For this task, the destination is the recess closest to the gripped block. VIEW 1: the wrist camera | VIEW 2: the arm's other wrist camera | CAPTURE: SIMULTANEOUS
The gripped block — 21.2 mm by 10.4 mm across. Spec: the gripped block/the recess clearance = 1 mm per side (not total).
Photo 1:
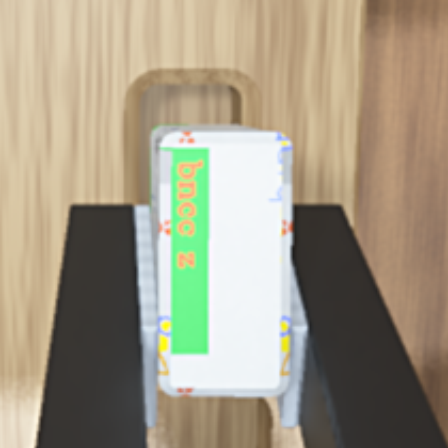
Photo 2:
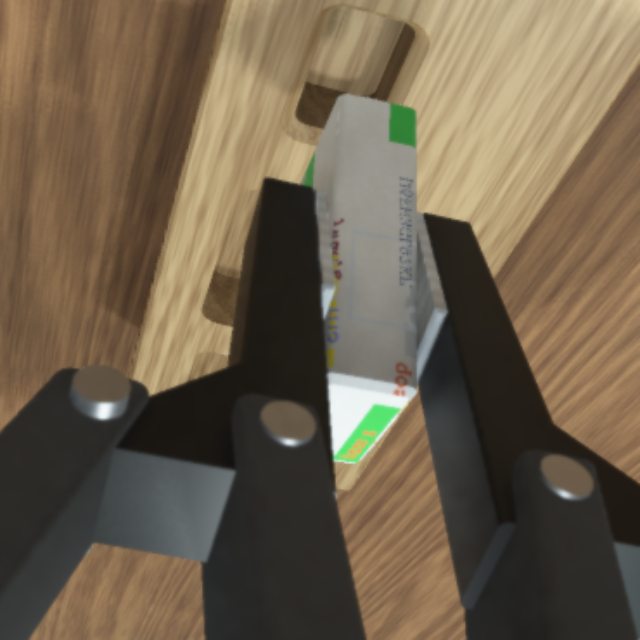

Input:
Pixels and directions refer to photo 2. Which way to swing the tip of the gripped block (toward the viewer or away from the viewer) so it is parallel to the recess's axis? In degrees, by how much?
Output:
6° away
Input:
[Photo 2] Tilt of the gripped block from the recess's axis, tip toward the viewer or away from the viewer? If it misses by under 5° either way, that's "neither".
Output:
toward
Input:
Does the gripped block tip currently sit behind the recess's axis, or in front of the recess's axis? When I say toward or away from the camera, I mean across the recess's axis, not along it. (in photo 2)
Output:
in front
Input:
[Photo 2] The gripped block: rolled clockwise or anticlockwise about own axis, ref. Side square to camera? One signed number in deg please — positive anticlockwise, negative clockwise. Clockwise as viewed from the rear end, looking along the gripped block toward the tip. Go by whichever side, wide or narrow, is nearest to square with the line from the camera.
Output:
-15
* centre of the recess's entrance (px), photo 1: [192, 182]
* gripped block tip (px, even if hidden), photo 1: [197, 221]
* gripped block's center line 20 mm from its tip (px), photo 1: [209, 240]
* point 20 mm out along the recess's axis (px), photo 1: [213, 212]
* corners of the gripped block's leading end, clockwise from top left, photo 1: [158, 132], [238, 132], [236, 308], [157, 308]
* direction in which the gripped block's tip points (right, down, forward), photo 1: [0.02, -0.09, 1.00]
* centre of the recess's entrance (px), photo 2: [351, 85]
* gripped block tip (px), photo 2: [355, 146]
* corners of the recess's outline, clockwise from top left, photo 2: [332, 12], [419, 35], [368, 150], [290, 129]
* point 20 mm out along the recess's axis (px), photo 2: [341, 185]
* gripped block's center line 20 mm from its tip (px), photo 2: [350, 272]
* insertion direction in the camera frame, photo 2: [0.12, -0.74, 0.66]
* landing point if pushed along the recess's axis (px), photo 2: [361, 76]
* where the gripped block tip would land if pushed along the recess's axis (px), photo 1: [184, 198]
